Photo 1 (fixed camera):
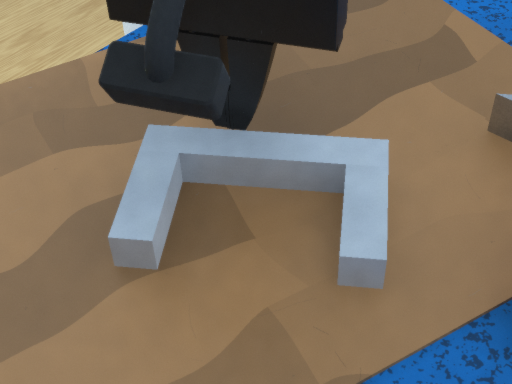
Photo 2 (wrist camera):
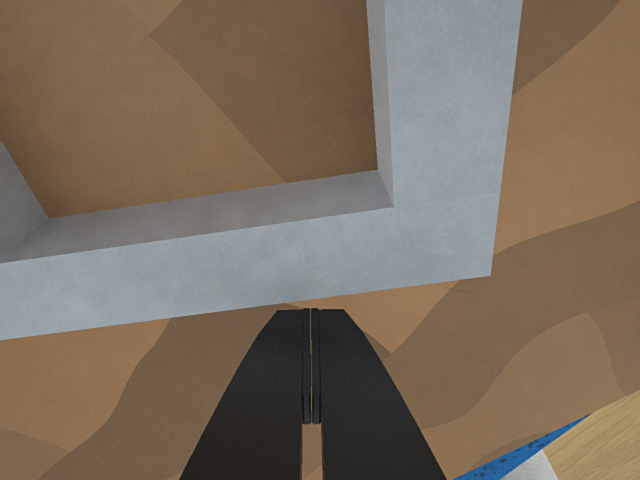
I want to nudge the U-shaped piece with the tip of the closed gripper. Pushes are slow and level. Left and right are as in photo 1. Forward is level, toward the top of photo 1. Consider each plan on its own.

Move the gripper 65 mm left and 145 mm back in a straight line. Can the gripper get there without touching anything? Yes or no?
No

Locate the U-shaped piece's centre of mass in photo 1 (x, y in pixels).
(259, 186)

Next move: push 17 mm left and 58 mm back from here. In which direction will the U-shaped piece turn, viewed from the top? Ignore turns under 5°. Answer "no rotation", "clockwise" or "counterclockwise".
counterclockwise

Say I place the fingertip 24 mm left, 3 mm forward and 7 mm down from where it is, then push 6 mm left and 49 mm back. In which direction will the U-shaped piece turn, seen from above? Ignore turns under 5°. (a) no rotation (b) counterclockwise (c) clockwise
b

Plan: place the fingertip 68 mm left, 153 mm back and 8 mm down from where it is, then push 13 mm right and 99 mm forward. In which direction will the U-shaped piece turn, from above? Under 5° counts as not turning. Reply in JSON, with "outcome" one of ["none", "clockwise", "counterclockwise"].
{"outcome": "clockwise"}

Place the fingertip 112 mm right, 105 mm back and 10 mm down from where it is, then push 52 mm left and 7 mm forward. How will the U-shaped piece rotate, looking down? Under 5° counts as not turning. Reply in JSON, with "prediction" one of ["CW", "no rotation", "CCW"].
{"prediction": "CW"}
